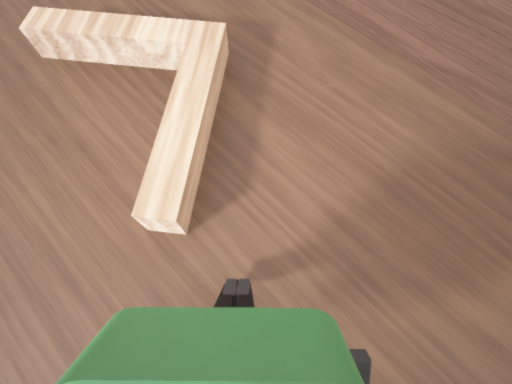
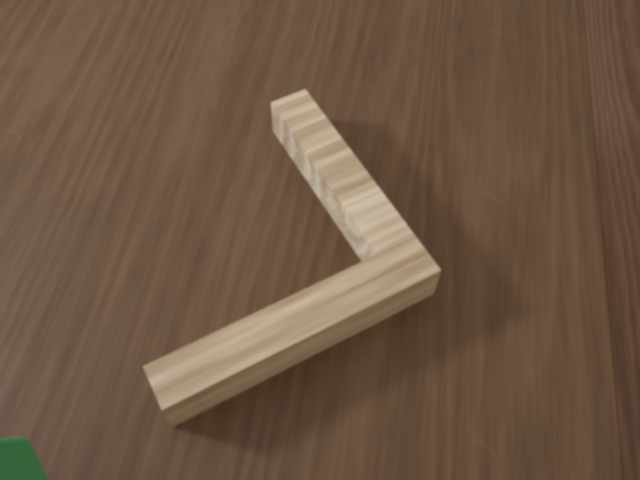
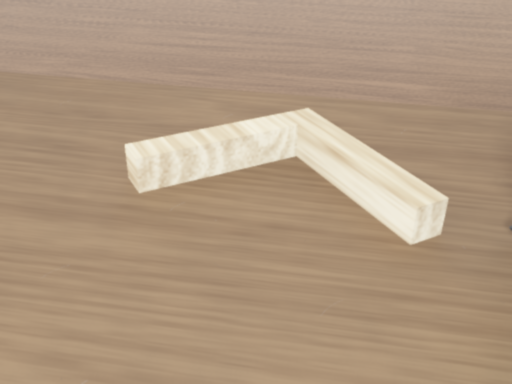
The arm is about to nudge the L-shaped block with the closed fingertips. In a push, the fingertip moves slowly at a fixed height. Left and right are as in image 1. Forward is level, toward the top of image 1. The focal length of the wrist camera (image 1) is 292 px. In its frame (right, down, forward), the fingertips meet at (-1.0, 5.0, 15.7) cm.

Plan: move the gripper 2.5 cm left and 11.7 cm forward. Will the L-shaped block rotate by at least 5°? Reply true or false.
false

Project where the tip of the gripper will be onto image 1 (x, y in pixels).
(206, 110)
